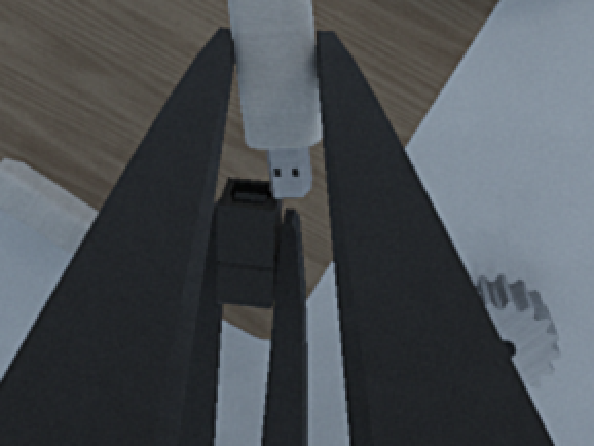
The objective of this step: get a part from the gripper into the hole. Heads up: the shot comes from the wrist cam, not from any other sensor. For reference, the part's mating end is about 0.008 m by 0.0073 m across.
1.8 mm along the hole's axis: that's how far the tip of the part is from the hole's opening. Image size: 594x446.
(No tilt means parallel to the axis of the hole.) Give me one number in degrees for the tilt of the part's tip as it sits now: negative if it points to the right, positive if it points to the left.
-8°
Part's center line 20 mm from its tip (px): (280, 96)
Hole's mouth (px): (251, 193)
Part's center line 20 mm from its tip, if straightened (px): (294, 97)
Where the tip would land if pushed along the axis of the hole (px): (290, 197)
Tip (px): (291, 189)
